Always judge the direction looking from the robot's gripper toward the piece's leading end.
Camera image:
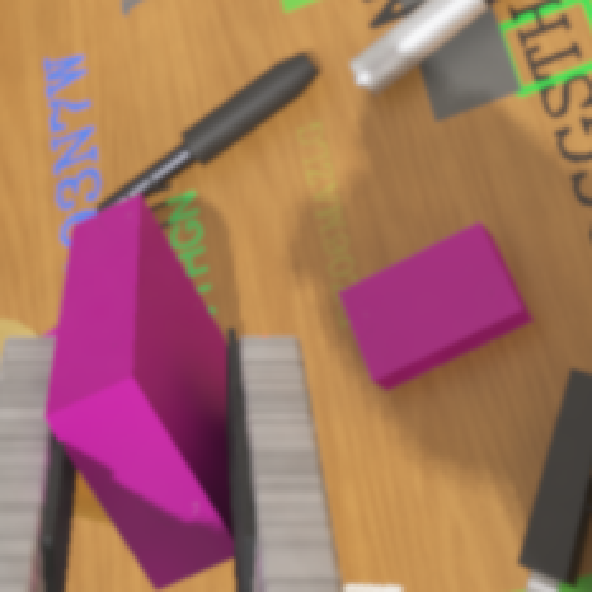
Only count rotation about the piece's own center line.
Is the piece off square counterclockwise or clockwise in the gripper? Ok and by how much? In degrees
28° counterclockwise
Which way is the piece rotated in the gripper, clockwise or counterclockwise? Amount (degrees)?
28° counterclockwise
